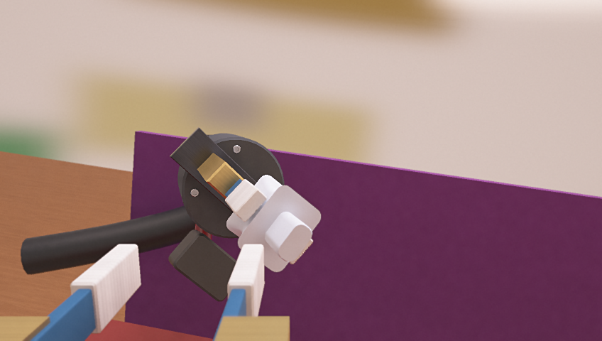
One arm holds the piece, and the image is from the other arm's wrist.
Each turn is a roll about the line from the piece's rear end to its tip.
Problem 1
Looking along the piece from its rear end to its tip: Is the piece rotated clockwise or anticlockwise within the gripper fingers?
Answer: clockwise
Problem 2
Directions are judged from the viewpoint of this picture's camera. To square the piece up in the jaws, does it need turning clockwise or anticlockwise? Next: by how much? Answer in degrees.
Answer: clockwise, 5°
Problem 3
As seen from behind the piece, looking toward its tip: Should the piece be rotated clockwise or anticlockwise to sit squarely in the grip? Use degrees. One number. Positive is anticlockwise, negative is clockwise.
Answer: 5
